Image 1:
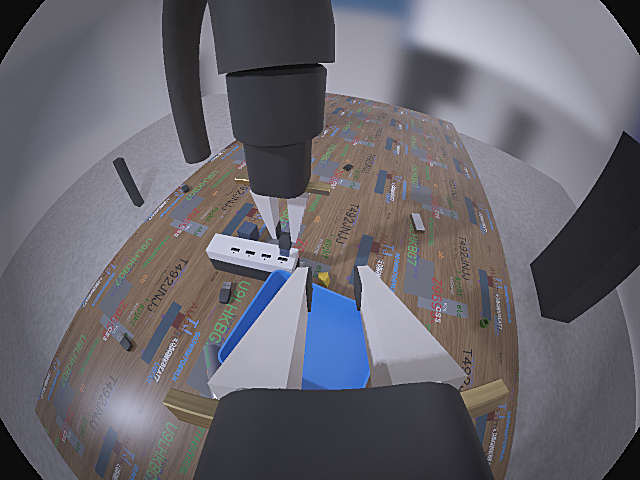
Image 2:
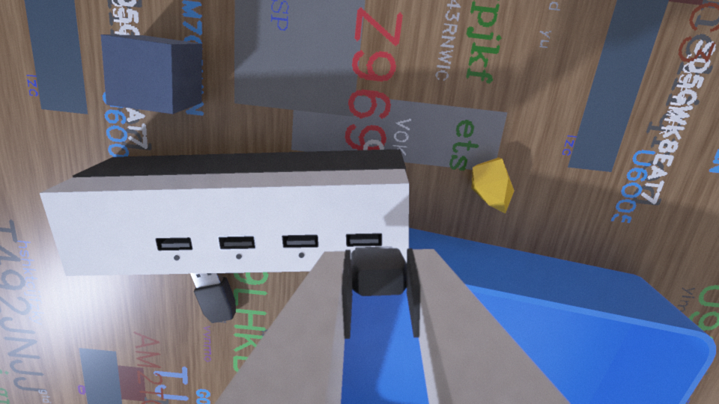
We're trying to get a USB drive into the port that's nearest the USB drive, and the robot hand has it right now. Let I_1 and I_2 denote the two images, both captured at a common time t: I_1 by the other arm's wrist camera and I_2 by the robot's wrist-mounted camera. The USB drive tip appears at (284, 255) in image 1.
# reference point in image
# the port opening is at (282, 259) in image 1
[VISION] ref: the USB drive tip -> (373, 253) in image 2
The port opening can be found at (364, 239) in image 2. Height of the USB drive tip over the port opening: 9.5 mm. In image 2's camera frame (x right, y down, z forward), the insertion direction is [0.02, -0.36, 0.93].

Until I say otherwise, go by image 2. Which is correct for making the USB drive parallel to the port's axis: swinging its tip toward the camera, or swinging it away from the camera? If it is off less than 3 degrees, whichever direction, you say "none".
toward
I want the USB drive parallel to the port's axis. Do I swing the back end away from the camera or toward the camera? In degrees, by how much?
away, 14.6 degrees
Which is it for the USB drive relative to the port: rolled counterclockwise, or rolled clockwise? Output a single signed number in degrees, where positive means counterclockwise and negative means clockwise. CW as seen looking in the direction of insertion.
0.0
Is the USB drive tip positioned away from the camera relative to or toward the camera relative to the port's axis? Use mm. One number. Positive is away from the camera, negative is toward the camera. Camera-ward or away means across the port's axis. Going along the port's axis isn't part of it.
0
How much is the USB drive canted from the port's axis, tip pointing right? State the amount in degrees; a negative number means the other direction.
-2.4
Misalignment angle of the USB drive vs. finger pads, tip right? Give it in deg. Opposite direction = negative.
-2.6
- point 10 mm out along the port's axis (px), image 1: (282, 254)
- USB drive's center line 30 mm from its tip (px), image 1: (285, 234)
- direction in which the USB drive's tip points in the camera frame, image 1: [-0.14, 0.80, 0.58]
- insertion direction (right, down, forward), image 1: [-0.06, 0.64, 0.76]
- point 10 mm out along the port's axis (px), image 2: (364, 253)
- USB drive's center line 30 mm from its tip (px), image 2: (380, 280)
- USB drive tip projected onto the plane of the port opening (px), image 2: (373, 240)
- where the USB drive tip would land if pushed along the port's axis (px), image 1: (285, 259)
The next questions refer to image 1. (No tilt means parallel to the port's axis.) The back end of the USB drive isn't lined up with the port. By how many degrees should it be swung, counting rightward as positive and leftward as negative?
-7.8°
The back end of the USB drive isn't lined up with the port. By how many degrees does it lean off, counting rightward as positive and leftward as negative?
+7.8°
